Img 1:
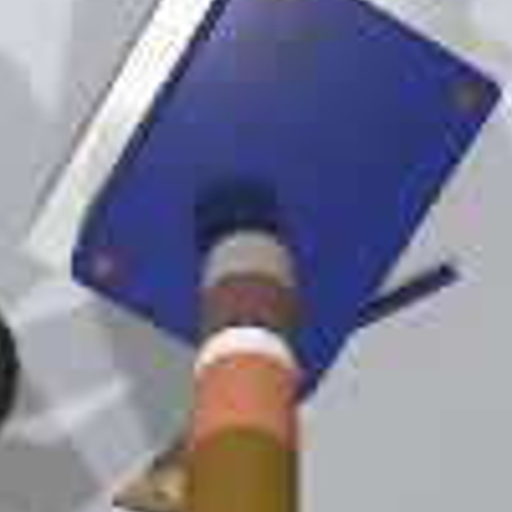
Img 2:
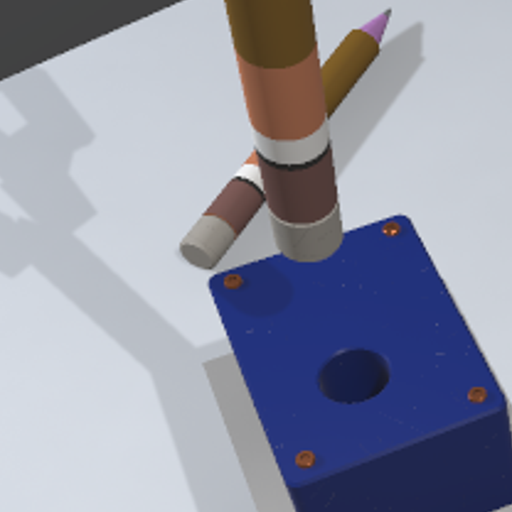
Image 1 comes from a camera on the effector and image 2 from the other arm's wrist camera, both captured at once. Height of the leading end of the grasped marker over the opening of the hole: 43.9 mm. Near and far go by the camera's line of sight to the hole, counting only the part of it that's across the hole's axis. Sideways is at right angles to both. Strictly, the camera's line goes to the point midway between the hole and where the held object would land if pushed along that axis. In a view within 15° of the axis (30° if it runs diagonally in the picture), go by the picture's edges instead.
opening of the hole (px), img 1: [239, 223]
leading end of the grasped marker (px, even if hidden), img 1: [249, 271]
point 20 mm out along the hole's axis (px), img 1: [244, 246]
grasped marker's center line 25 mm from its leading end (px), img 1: [247, 345]
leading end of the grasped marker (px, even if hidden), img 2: [309, 237]
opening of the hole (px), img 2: [354, 374]
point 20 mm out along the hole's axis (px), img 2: [337, 316]
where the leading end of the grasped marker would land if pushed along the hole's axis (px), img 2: [348, 373]
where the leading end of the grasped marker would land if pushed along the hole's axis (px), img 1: [236, 216]
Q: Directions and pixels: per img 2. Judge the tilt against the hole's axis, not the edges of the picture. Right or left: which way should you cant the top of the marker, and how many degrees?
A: Left, 4 degrees
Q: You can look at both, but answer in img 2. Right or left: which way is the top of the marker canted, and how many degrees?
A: Right, 4 degrees
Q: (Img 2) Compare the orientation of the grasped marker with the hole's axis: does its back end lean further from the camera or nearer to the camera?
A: nearer
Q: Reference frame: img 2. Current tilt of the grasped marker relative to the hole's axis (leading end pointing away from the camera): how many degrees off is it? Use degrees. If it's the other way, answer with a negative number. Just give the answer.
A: 11
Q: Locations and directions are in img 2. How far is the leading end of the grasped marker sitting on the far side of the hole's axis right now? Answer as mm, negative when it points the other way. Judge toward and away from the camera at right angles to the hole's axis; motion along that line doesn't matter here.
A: 1
